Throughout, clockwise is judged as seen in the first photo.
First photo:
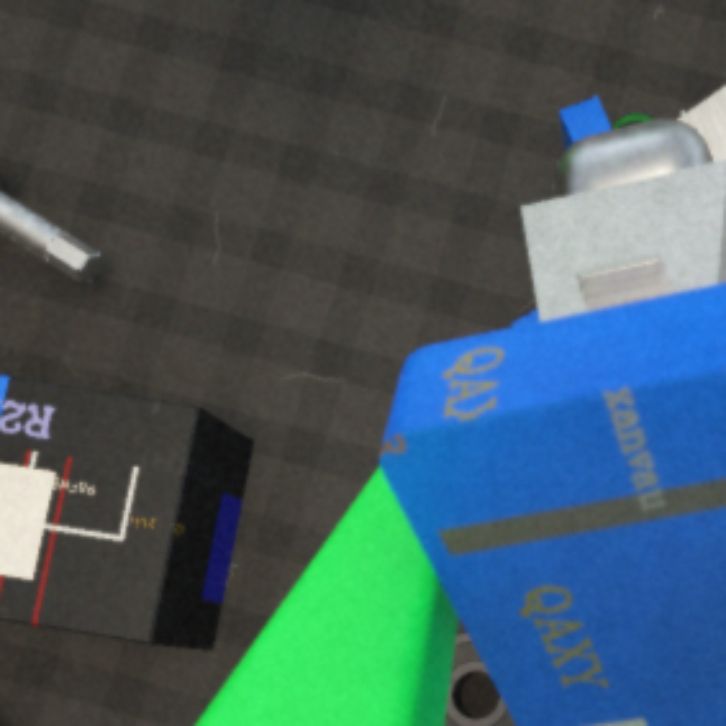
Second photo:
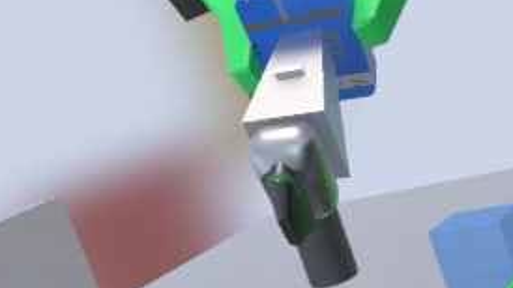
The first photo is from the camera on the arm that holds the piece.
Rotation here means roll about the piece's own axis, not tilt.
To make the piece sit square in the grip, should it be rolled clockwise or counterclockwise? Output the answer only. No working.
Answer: Clockwise

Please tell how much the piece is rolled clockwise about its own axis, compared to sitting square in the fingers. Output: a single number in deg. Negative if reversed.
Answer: -14
